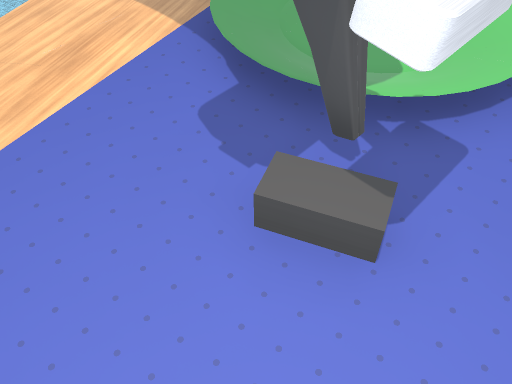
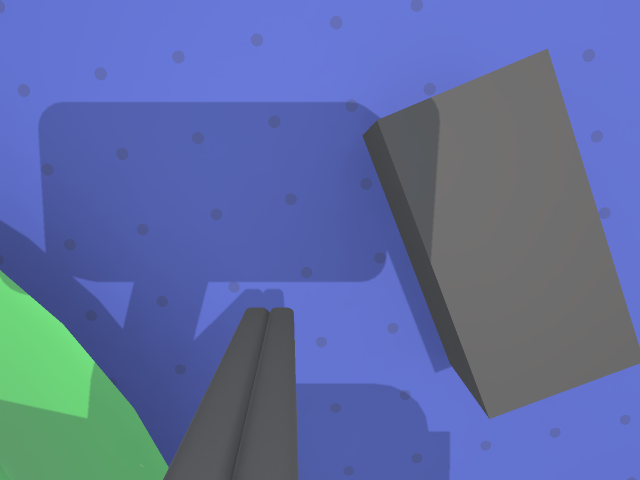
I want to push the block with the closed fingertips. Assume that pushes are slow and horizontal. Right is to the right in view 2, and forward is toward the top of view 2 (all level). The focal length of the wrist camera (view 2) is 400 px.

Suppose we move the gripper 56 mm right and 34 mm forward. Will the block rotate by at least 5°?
Yes.
